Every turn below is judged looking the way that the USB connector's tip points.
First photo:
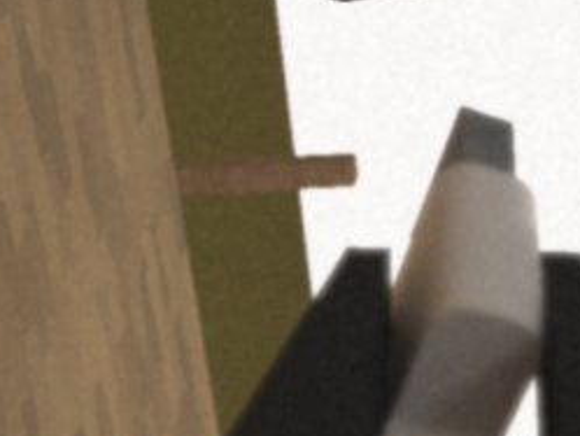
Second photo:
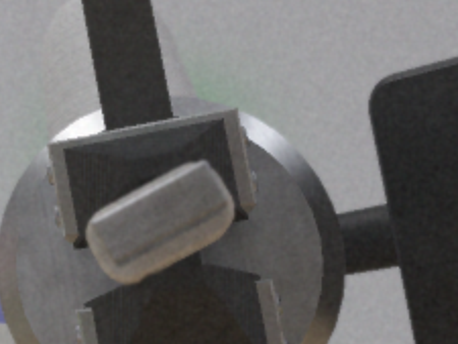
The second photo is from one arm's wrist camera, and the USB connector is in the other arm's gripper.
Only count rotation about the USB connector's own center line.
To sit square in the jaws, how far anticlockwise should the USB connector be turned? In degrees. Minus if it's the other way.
+19
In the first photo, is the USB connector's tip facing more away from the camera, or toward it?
away
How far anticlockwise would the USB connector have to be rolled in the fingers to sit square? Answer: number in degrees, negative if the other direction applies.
+19
